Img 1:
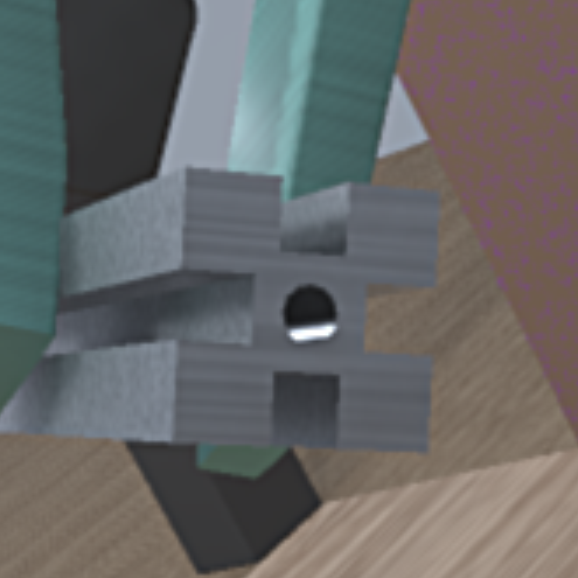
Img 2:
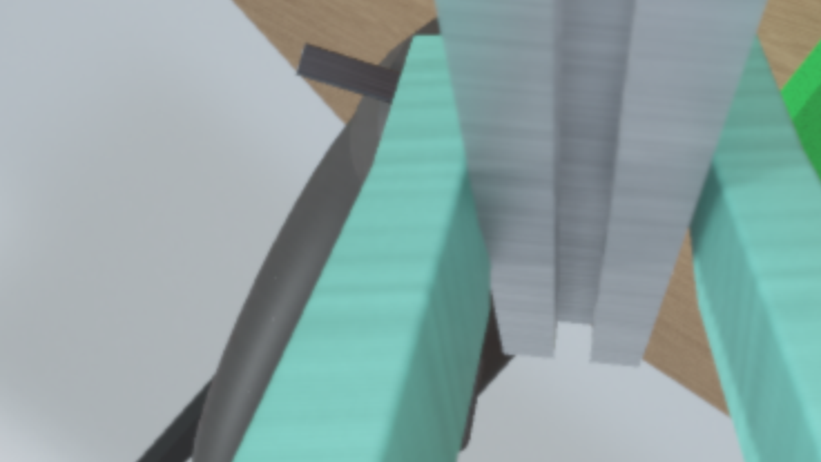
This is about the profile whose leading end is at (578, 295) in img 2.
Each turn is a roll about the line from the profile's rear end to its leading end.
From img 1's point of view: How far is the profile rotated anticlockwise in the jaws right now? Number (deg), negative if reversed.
7

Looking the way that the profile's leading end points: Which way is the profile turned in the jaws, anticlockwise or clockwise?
Clockwise

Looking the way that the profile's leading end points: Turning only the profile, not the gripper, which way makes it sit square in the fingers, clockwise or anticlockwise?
Anticlockwise

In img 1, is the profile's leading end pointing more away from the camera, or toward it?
Toward
